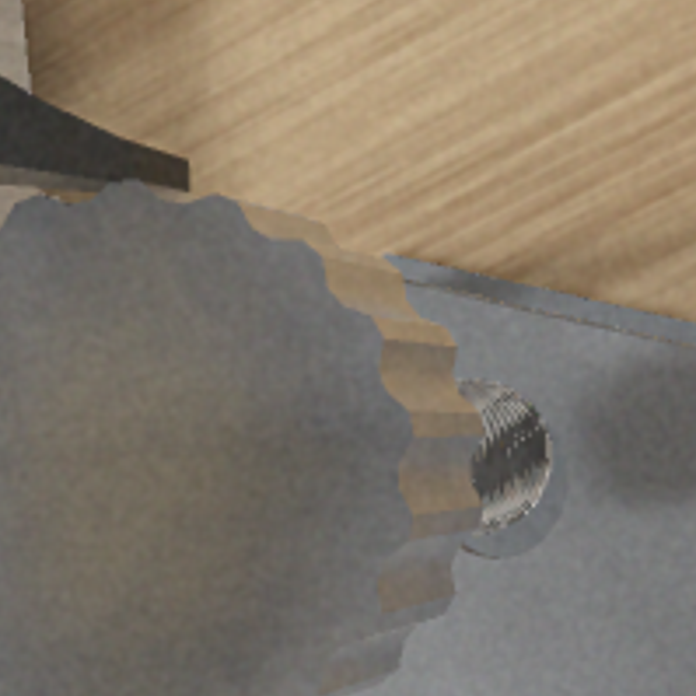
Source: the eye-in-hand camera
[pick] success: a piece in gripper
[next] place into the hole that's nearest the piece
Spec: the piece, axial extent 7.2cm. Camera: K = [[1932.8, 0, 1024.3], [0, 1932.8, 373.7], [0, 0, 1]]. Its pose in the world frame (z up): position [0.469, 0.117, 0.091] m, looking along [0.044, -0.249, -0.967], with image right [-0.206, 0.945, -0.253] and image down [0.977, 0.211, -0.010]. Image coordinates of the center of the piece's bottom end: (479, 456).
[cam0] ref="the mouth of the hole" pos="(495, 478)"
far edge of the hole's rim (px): (424, 483)
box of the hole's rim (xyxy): [424, 399, 567, 558]
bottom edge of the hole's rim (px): (500, 558)
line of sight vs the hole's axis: 30°
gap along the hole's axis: 7.6 mm
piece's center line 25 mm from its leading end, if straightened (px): (332, 465)
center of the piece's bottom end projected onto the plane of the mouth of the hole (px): (517, 454)

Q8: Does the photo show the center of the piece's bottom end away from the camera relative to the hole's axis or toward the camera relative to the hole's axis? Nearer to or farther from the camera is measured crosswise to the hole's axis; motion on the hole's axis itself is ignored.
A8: toward

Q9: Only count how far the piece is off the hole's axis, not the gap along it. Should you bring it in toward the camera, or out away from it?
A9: Out away from it

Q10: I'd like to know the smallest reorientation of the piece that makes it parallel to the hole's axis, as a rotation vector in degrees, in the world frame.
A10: [12, 3, 0]

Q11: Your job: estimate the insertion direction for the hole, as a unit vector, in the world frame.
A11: [0.00, 0.00, -1.00]

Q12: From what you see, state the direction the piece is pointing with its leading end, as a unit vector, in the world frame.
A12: [0.06, -0.21, -0.98]

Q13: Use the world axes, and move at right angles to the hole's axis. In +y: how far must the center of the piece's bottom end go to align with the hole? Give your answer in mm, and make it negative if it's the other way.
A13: -1.9

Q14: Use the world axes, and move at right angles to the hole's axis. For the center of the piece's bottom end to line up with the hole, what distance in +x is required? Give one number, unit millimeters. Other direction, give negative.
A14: 3.1

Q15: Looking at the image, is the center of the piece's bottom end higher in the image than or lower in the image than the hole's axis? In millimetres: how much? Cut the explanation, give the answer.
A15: higher, 2.4 mm

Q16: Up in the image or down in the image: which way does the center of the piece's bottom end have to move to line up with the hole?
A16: down

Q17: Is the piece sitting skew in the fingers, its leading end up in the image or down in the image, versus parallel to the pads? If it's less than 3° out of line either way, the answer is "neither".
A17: neither

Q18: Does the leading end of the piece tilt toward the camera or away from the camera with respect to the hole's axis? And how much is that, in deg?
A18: away, 12°
